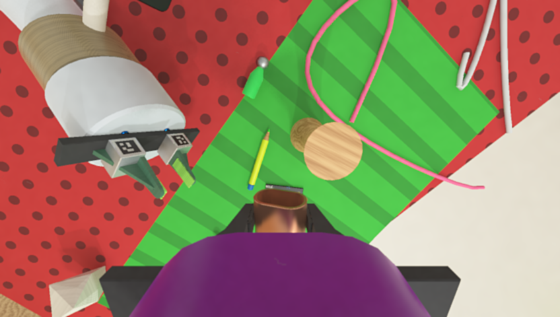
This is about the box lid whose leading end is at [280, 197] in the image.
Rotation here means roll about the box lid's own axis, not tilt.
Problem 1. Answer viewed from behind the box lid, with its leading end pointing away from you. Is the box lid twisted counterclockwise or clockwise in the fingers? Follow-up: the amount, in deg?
counterclockwise, 19°
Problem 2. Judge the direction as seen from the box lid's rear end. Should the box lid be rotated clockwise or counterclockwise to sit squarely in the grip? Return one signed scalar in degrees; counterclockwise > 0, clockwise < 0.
-19
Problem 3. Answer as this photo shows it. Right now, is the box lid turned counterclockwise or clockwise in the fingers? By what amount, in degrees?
clockwise, 19°
